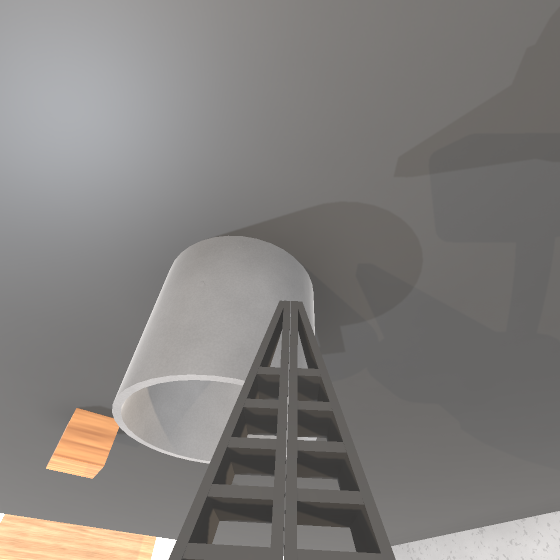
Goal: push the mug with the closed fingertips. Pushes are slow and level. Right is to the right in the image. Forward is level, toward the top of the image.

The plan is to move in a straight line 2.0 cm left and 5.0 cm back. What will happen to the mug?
It slides along with almost no turn.

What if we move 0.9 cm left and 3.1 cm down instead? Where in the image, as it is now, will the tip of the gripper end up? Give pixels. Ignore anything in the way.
(268, 250)

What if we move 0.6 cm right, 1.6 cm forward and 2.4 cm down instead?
(311, 227)

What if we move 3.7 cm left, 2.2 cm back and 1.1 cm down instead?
(198, 323)

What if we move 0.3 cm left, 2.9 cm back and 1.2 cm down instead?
(282, 335)

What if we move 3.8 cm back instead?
(288, 372)

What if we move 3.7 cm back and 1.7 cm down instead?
(289, 337)

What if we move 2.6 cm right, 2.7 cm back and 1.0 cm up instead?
(361, 383)

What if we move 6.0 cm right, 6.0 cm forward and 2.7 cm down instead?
(533, 82)
